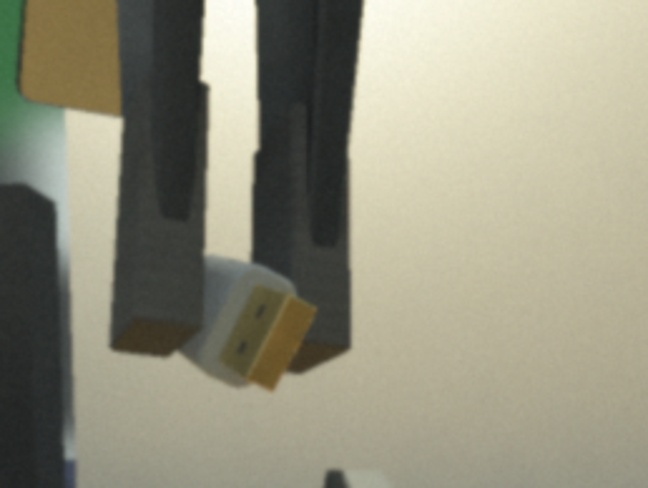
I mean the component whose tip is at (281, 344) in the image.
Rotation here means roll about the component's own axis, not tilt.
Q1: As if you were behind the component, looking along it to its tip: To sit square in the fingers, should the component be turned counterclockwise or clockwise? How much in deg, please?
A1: clockwise, 17°

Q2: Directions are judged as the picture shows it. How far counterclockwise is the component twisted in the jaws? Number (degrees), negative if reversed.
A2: -17
